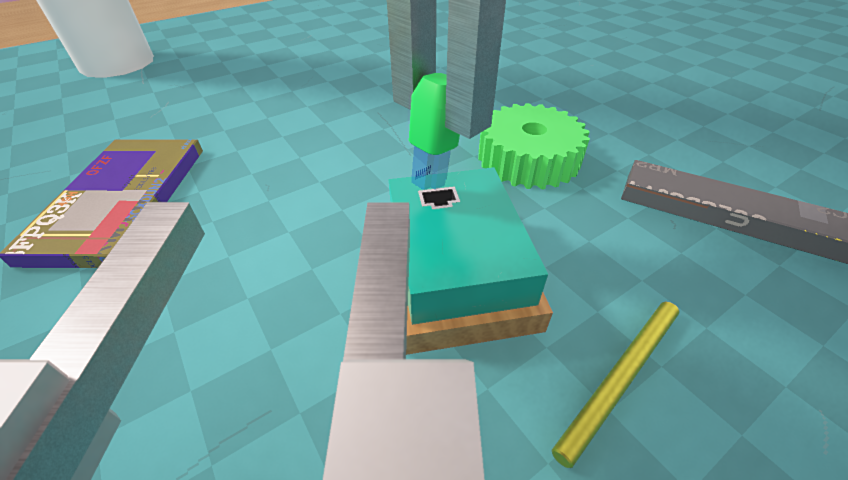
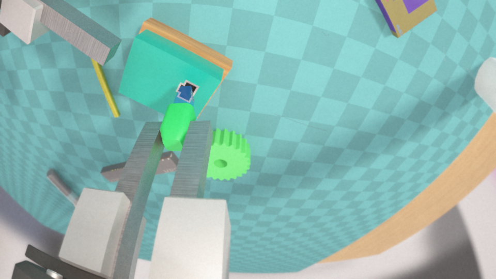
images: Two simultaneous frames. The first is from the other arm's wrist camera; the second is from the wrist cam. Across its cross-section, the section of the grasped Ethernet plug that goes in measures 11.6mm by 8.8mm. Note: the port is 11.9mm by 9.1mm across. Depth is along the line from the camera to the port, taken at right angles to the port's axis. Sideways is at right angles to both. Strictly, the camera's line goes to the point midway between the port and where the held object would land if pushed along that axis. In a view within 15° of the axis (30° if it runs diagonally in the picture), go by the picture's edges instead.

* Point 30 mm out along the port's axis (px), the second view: (174, 123)
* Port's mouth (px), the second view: (187, 91)
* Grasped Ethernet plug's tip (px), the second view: (187, 93)
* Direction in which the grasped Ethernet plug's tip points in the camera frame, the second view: [0.00, -0.79, 0.61]
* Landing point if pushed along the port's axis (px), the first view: (429, 197)
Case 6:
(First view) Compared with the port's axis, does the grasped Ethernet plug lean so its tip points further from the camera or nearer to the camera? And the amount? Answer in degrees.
6° nearer
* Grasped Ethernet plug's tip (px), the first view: (429, 181)
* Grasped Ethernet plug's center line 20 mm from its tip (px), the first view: (434, 129)
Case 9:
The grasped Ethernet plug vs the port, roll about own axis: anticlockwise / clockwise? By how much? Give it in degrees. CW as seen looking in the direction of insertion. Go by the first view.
34° anticlockwise
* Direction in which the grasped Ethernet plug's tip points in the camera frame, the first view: [-0.09, 0.77, 0.64]
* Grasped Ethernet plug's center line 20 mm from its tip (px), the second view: (180, 119)
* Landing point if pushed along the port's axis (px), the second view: (190, 87)
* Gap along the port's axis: 7.2 mm
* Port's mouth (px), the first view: (438, 196)
